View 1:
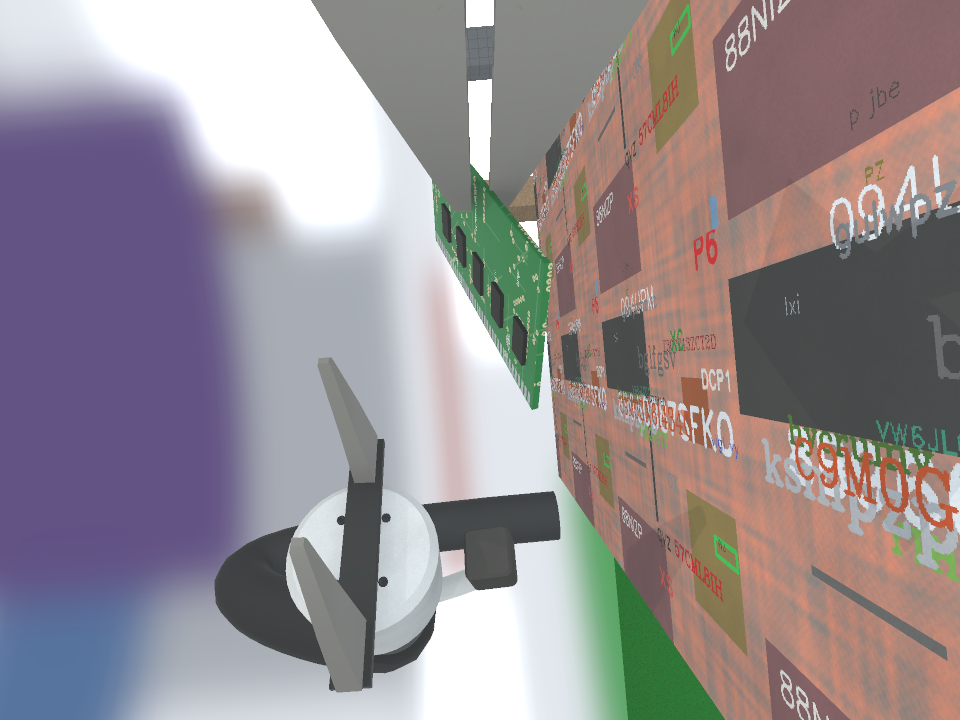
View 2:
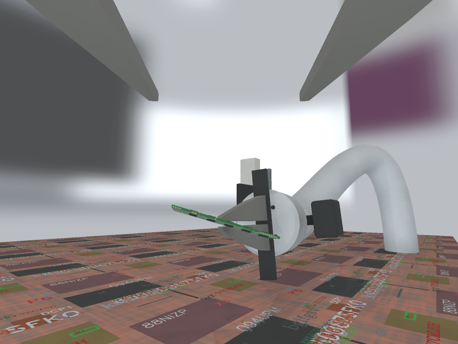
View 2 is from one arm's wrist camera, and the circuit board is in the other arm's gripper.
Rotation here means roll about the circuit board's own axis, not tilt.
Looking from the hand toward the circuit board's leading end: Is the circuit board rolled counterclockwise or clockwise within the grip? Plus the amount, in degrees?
Counterclockwise, 19°
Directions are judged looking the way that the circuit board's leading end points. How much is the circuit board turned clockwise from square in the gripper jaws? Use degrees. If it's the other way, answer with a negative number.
-19
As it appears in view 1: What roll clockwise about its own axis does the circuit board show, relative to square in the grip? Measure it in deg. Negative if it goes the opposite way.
-19
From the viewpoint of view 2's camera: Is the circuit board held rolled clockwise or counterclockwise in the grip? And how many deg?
Clockwise, 19°
